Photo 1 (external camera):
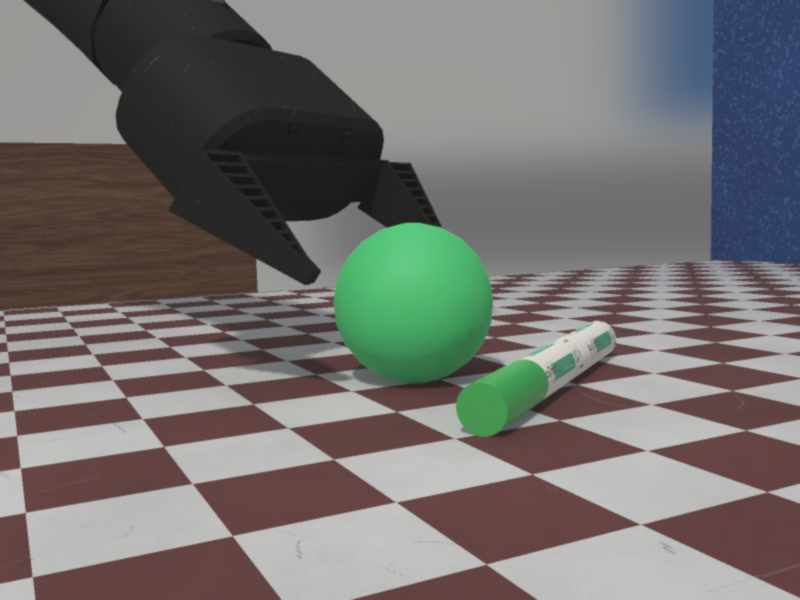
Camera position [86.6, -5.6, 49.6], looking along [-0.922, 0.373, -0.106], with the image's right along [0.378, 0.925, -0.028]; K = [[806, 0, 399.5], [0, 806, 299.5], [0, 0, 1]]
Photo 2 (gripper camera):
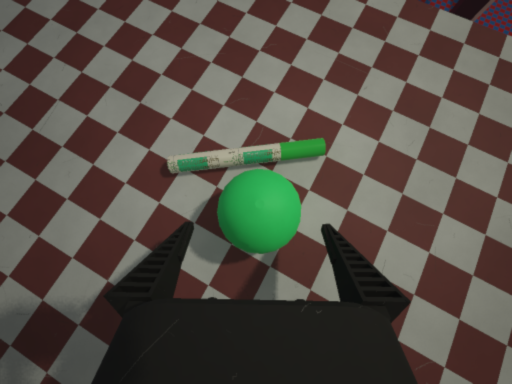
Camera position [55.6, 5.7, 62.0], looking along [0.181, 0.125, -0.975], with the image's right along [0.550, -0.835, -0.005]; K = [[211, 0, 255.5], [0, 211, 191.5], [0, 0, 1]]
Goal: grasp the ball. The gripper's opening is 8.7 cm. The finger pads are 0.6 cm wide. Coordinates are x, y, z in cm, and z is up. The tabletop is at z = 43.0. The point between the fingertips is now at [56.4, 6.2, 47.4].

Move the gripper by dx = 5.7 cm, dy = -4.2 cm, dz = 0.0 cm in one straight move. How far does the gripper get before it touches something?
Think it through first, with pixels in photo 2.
Path of the gripper's tip: [257, 225] to [351, 190]
Height above the table: 4.4 cm to 4.4 cm
After 1.9 cm, a finger hits the ball at [220, 218].
Answer: About 1.9 cm
